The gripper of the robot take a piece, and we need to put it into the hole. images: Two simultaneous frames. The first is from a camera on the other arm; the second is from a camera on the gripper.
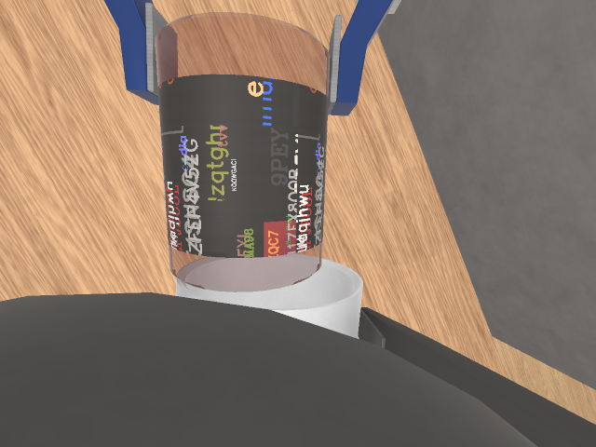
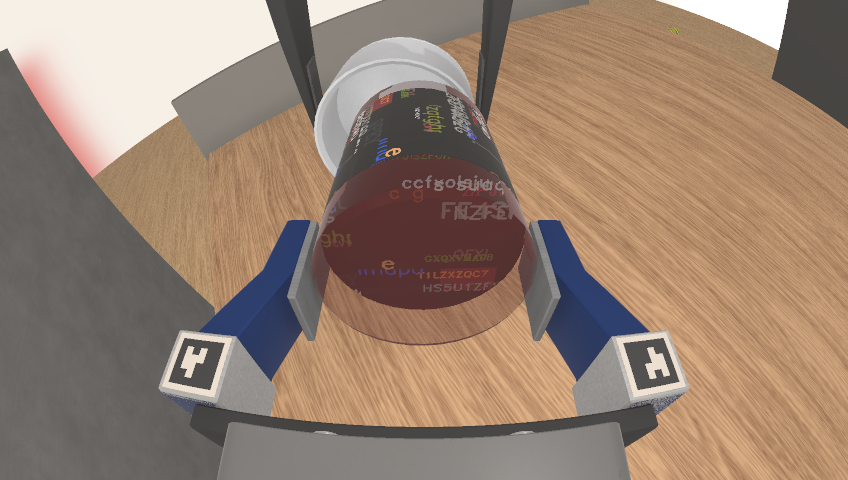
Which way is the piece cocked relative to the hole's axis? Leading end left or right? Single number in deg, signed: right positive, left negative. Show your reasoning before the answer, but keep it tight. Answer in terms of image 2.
Leading end at x=419, y=145
50 mm back along its center line: x=421, y=210
If it were straight, that would be at x=415, y=216
The difference has a component of 5.5 px right
At about 2.83 px/mm, that's 5.5 / 2.83 = 1.9 mm
Its back end leans asin(1.9 / 50) = 2° that way, so its leading end points left
So: -2
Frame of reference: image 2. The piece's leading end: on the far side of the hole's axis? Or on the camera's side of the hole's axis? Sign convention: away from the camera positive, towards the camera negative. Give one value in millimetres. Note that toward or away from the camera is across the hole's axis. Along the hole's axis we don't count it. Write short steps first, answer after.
Image 2: leading end at x=419, y=145, hole at x=395, y=138
Image 1: leading end at x=249, y=263, hole at x=272, y=272
Let g be the gap along the axis, d the offset away from image 2's camera, and s the offset to the right in image 2
s ≈ 11.1 mm
In image 2 it looks 1.5 mm out along the axis: 0.49 g + 0.87 d - 0.06 s = 1.5
In image 1 it looks 3.1 mm out along the axis: 0.95 g + 0.29 d + 0.06 s = 3.1
Solving: g = 2.2 mm, d = 1.3 mm
So: +1.3
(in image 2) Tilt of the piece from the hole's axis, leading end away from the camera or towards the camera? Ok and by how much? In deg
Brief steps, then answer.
Leading end at x=419, y=145
50 mm back along its center line: x=421, y=210
If it were straight, that would be at x=415, y=216
The difference has a component of 6.3 px towards the camera
At about 2.15 px/mm, that's 6.3 / 2.15 = 2.9 mm
Its back end leans asin(2.9 / 50) = 3° that way, so its leading end points away from the camera
So: 3 degrees away
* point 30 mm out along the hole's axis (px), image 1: x=276, y=203
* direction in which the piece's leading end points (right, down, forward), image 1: [-0.03, 0.98, 0.19]
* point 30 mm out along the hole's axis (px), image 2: x=390, y=174
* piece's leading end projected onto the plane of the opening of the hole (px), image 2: x=419, y=143
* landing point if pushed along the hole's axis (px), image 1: x=249, y=268
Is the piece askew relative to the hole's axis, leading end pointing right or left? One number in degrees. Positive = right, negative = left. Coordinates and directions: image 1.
+3
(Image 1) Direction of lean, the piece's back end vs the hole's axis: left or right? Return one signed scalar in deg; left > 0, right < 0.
+3
